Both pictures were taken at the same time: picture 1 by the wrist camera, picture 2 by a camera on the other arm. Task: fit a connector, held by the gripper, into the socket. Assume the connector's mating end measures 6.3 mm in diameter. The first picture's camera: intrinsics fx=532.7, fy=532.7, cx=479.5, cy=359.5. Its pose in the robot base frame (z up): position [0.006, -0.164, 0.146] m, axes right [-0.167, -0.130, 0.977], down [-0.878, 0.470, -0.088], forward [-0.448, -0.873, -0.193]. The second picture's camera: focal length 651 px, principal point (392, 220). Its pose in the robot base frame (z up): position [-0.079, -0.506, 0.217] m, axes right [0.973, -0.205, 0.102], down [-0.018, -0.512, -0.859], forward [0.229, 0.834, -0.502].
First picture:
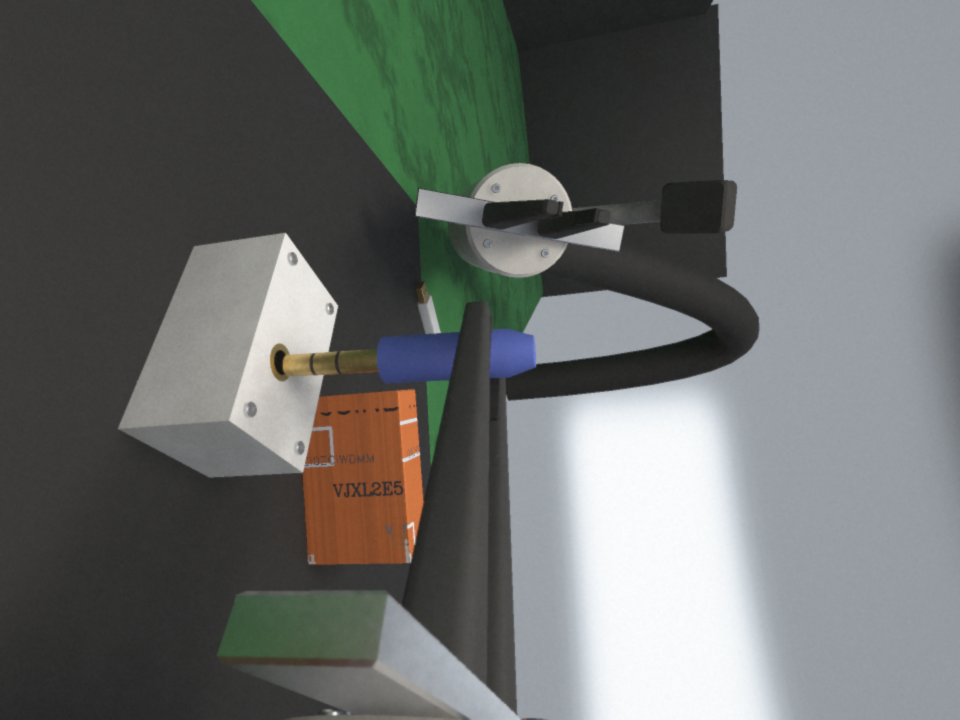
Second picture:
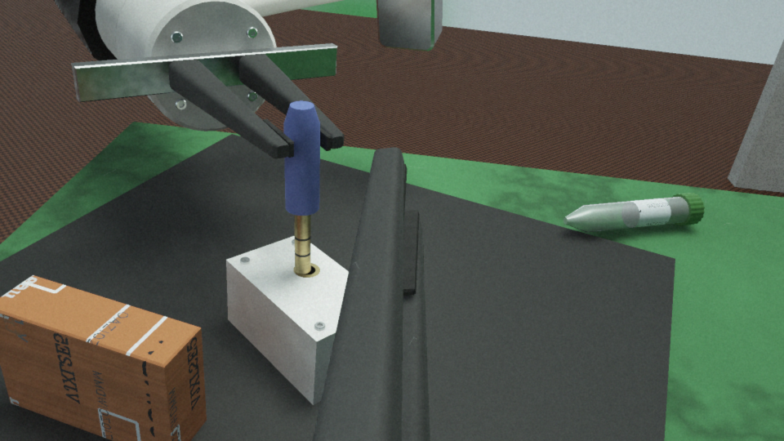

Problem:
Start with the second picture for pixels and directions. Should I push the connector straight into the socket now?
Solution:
Not yet. Swing the connector's rear end 2 degrees to the right, pivoting on its tip. Shift the connector 1.6 mm to the right and 1.4 mm away from the viewer. Then guide it straight in.
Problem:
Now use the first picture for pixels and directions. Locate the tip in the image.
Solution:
(285, 365)
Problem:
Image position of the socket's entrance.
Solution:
(281, 362)
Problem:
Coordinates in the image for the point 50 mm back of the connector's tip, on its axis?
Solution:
(456, 355)
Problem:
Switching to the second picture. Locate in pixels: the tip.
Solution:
(302, 271)
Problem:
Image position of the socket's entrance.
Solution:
(306, 270)
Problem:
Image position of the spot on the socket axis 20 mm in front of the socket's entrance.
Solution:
(308, 228)
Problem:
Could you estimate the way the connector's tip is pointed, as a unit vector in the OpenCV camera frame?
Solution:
[-0.07, 0.86, 0.51]
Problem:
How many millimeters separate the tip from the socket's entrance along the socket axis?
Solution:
0.2 mm
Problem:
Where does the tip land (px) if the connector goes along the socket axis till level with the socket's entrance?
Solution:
(302, 271)
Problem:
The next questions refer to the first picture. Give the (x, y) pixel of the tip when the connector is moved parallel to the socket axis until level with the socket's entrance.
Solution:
(285, 365)
